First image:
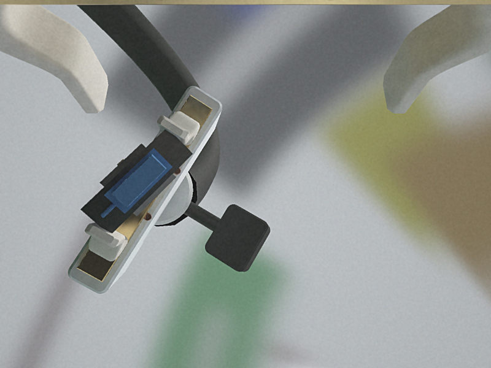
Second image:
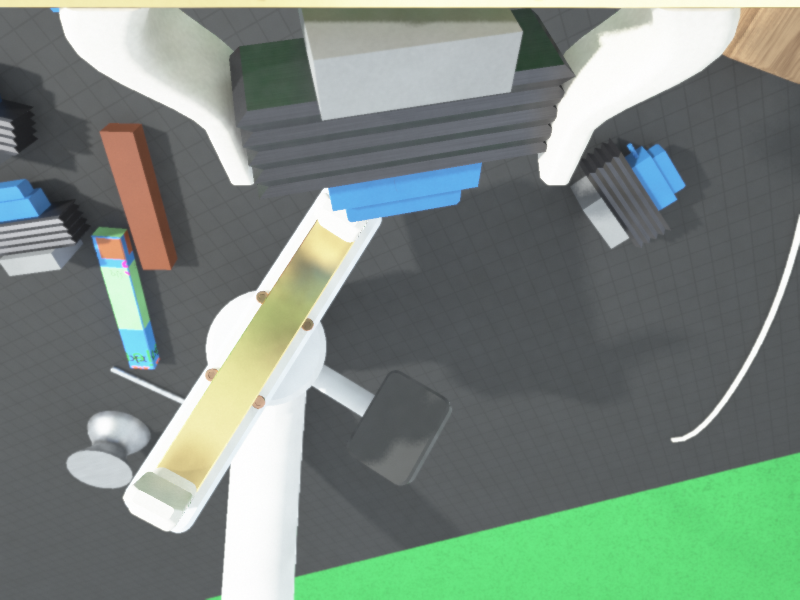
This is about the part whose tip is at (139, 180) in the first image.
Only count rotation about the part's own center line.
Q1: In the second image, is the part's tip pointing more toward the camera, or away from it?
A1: Away
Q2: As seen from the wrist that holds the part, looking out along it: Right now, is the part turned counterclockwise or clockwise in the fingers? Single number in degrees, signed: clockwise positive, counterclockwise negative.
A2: -13
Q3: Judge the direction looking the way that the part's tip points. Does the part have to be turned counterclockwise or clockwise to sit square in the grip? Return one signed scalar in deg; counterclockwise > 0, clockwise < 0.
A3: -13
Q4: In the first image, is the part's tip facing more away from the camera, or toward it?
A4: Toward
